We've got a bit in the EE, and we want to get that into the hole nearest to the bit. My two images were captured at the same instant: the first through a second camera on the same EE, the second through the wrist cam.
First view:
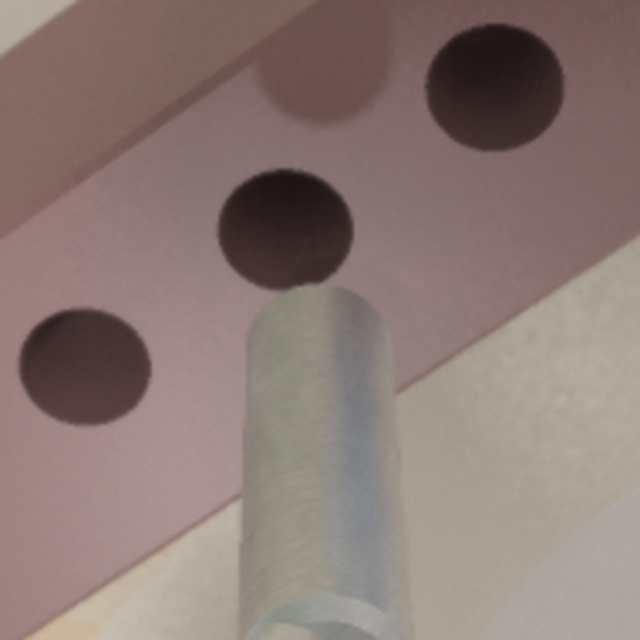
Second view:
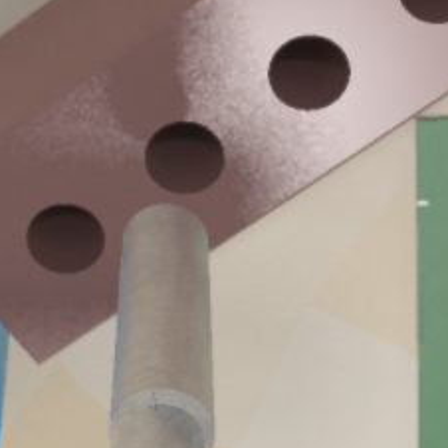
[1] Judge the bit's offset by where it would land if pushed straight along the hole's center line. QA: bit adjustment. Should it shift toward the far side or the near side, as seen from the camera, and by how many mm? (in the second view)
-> Near side, 1.1 mm

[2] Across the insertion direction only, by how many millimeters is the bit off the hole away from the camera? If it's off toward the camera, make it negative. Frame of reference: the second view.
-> +1.1 mm

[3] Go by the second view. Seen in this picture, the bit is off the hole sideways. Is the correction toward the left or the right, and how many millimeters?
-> Toward the right, 2.7 mm

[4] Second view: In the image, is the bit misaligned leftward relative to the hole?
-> Yes
